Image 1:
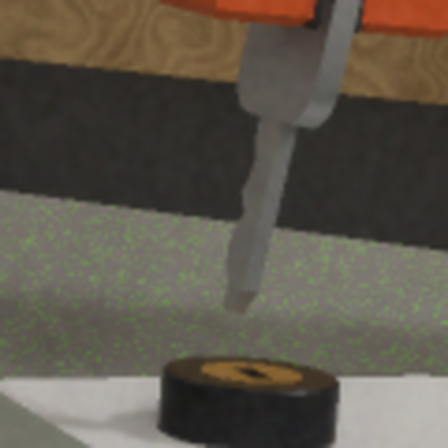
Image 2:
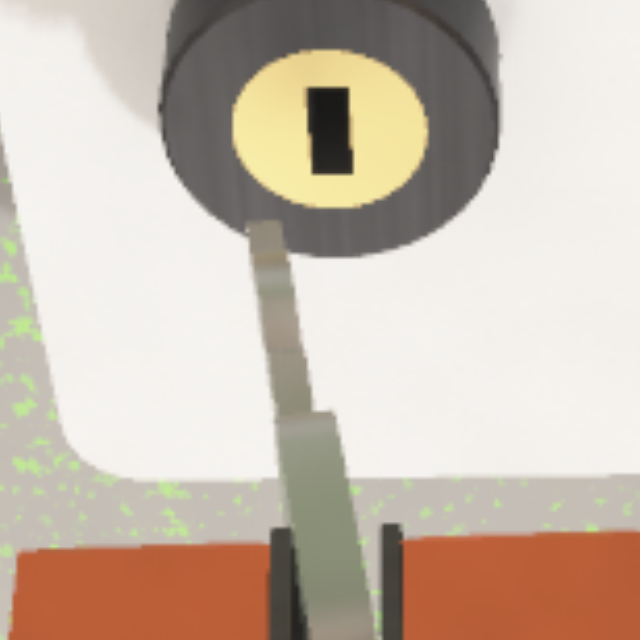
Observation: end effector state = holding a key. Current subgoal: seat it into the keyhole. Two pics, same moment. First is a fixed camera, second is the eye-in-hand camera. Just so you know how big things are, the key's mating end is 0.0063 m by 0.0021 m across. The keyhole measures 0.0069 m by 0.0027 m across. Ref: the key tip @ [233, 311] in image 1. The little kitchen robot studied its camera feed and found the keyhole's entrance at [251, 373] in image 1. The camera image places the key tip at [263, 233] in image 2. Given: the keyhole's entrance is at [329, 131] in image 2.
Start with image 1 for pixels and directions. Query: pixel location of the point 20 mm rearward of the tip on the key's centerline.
[272, 146]
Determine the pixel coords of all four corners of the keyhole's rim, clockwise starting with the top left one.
[229, 367], [249, 367], [274, 378], [253, 379]
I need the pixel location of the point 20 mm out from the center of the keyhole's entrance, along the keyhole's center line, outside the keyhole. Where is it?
[265, 208]
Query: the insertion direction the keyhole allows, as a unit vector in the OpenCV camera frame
[-0.09, 0.98, 0.20]
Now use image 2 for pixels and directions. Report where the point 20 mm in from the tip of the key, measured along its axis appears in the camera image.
[303, 464]
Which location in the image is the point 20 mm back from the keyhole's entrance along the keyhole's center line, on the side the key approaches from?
[318, 349]
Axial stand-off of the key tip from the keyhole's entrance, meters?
0.0079 m
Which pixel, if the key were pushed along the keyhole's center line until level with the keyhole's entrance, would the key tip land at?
[269, 151]
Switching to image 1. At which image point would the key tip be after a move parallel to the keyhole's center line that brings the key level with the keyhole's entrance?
[227, 375]
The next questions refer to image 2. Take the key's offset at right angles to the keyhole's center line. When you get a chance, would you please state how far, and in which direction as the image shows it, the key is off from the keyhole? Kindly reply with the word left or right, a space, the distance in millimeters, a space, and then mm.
left 3.7 mm
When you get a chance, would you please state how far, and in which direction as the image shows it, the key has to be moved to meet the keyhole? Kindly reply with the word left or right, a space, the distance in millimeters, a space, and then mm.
right 3.7 mm
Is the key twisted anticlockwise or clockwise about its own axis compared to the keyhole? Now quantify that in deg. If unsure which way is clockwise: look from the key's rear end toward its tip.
0°
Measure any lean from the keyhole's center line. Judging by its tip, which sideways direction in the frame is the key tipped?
Left
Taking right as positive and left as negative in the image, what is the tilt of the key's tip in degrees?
-9°
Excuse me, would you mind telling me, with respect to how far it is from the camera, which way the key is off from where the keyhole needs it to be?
Too far from the camera
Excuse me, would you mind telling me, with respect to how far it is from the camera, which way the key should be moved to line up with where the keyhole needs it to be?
Nearer the camera
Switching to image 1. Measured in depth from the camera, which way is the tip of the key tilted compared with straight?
Toward the camera
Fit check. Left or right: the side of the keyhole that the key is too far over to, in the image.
Left
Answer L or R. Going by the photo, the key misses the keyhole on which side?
L
